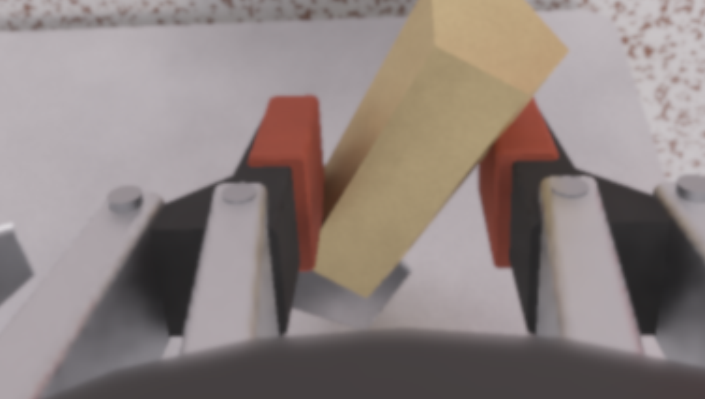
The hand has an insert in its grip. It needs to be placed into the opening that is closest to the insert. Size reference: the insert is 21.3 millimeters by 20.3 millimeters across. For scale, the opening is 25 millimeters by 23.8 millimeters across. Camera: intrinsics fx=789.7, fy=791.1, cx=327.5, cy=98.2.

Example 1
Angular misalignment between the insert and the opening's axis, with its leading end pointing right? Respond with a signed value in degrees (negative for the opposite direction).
-23

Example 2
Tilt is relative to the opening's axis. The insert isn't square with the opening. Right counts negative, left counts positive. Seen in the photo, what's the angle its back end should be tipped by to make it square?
23°
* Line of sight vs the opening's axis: 32°

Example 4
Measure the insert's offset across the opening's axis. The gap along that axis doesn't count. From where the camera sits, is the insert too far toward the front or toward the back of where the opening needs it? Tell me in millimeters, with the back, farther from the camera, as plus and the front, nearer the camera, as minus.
-4.2 mm
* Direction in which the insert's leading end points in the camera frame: [-0.32, 0.63, 0.71]
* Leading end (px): [349, 241]
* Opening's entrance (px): [345, 271]

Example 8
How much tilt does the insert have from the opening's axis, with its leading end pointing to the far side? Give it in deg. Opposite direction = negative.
5

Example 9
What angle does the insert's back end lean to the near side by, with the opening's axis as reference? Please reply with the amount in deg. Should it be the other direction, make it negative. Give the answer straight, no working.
5
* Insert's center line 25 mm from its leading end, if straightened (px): [339, 154]
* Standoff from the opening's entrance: 0.0164 m
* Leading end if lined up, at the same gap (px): [339, 224]
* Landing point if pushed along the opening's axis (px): [355, 288]
